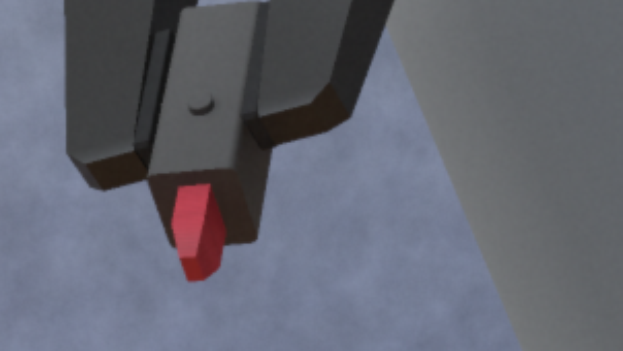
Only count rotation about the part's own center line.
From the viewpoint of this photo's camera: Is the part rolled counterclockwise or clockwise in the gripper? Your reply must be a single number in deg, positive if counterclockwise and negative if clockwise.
-12
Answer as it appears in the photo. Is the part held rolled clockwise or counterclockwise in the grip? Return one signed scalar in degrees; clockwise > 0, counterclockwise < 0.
12
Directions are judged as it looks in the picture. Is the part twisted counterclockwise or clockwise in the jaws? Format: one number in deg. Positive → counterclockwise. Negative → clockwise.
-12
